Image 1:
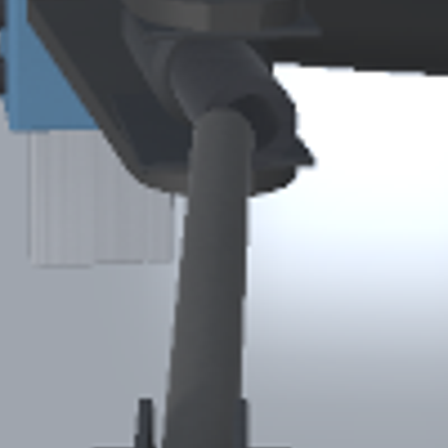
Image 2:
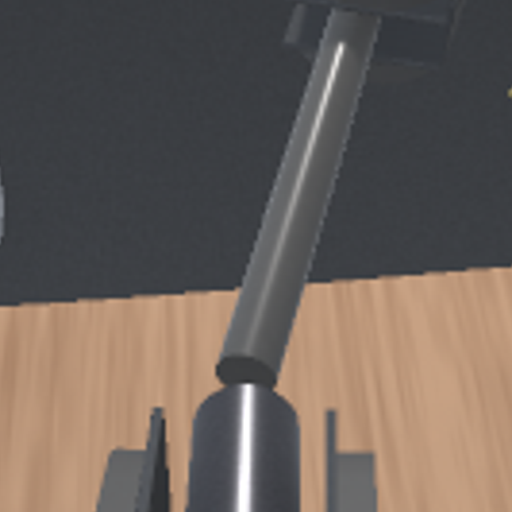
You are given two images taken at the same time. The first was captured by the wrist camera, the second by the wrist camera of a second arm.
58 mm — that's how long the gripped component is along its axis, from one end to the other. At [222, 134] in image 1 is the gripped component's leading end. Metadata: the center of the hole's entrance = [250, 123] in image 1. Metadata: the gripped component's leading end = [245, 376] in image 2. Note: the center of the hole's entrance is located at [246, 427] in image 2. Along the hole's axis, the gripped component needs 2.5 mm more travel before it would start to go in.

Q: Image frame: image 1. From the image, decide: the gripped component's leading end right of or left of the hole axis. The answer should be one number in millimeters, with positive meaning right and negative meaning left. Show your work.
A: Tip at [222, 134], hole at [250, 123]
Gap along the axis ≈ 2.5 mm
Pushed straight in, it lands at [216, 125]
Its miss has a component of 33.6 px left
Scale that way ≈ 12.49 px/mm
Offset = 33.6 / 12.49 = 2.7 mm
=> -2.7

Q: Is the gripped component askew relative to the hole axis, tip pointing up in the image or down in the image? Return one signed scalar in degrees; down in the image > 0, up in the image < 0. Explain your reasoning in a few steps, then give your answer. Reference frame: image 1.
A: Tip at [222, 134]
30 mm back along its center line: [205, 366]
If it were straight, that would be at [316, 276]
The difference has a component of 88.7 px down in the image
At about 14.58 px/mm, that's 88.7 / 14.58 = 6.1 mm
Its back end leans asin(6.1 / 30) = 12° that way, so its tip points up in the image
=> -12
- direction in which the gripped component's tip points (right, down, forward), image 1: [-0.01, -0.41, 0.91]
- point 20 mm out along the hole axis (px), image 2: [252, 276]
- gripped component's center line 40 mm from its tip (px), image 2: [348, 42]
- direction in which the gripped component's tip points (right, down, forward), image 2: [-0.19, 0.62, -0.76]
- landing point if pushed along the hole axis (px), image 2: [245, 397]

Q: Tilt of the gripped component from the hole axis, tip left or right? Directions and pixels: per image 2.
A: left
